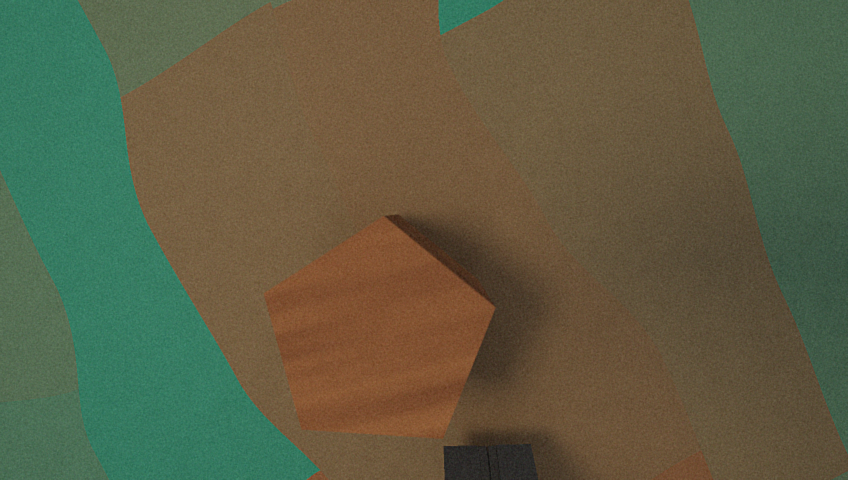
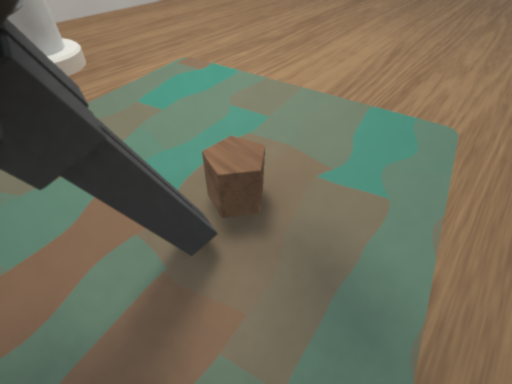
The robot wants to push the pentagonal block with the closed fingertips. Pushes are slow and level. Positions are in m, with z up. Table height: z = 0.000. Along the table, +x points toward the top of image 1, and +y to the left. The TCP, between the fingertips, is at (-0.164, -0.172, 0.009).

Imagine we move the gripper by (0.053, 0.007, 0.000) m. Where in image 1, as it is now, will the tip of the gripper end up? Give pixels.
(458, 251)

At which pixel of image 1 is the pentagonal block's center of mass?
(386, 316)

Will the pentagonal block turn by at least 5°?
Yes
